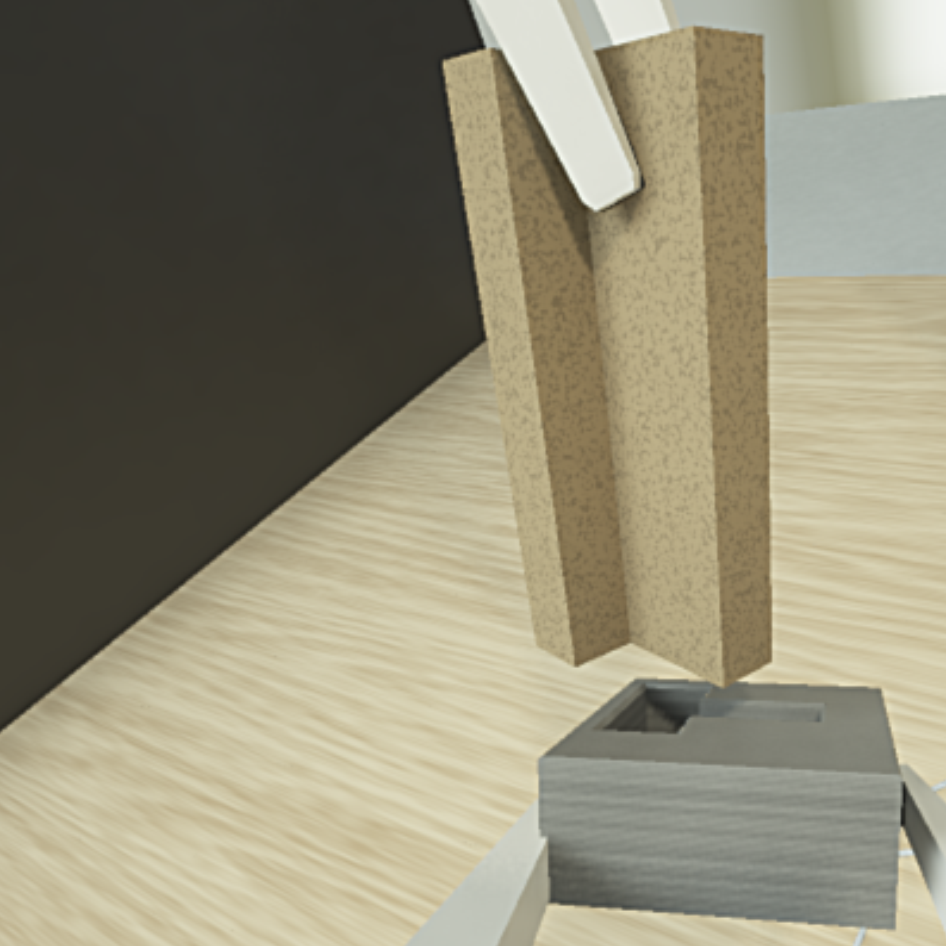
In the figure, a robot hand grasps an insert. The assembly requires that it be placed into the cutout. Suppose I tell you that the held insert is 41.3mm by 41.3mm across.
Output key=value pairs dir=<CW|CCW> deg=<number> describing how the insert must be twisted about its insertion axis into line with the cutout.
dir=CCW deg=37.9
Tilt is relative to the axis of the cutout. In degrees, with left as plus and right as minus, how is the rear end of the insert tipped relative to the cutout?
+3.4°
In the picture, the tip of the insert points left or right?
right
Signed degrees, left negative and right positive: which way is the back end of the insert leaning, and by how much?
-3.4°
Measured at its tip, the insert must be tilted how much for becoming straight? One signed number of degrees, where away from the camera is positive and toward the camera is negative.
-18.5°
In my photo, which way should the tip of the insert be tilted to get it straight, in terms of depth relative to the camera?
Toward the camera
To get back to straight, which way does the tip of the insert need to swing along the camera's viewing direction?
Toward the camera
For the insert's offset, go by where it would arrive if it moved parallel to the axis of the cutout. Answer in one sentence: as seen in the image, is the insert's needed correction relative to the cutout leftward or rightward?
Its needed correction is rightward.
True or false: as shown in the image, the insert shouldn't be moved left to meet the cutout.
True
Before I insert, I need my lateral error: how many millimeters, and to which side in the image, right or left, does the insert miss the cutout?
9.6 mm, left
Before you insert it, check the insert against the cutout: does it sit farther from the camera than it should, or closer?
Closer
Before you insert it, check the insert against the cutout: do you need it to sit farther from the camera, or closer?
Farther
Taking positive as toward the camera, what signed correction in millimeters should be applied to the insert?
-5.6 mm
